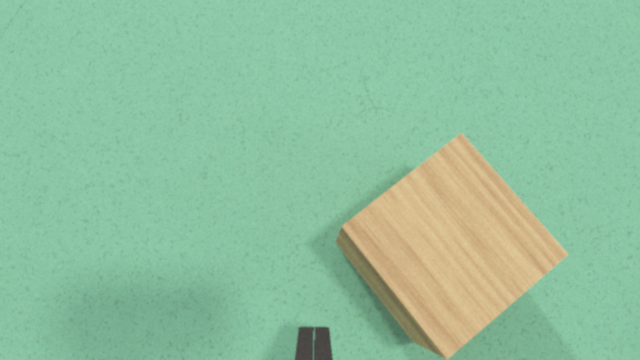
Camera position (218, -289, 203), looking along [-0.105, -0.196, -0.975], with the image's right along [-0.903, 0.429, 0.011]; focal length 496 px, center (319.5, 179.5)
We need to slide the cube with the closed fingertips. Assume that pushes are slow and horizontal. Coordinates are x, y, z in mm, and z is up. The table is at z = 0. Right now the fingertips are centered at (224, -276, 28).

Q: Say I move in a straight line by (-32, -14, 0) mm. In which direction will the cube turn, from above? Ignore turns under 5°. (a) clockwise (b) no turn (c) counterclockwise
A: a

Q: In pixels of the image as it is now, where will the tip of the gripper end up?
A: (380, 255)
